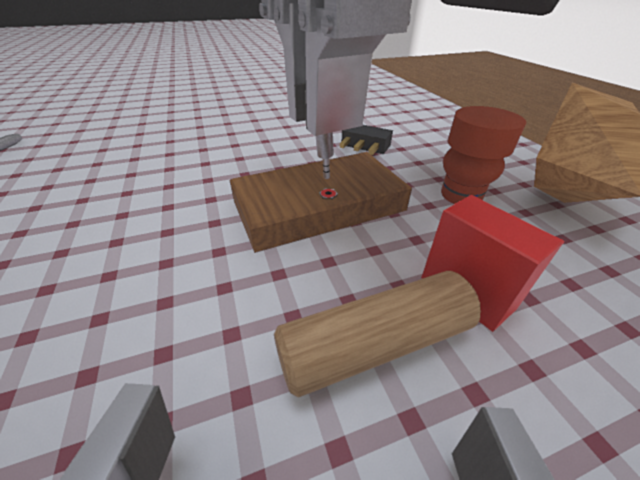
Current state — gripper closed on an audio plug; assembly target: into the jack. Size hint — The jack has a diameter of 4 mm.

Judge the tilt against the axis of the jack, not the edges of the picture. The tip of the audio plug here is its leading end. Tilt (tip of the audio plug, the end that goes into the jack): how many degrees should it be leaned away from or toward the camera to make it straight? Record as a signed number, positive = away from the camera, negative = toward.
-7°
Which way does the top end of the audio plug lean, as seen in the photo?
Left
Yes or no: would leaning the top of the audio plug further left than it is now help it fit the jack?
no
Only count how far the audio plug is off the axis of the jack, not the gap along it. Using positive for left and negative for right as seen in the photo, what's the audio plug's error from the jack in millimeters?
+1 mm
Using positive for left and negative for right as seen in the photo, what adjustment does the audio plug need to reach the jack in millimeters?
-1 mm
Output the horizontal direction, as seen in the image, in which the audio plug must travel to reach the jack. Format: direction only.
right
